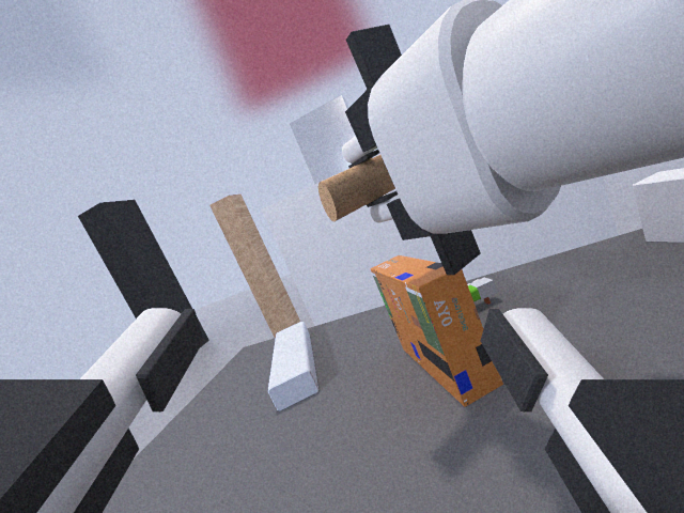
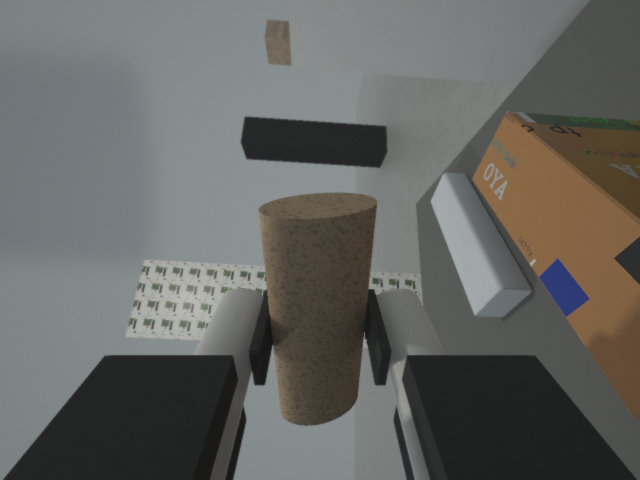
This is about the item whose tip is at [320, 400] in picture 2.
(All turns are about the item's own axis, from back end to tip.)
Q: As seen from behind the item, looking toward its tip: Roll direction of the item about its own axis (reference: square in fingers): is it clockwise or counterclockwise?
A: counterclockwise

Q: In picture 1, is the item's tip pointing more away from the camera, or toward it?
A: toward

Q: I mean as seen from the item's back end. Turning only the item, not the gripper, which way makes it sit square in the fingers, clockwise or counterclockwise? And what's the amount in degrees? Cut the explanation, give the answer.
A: 17° clockwise

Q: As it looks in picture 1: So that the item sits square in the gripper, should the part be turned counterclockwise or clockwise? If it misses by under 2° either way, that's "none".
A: counterclockwise
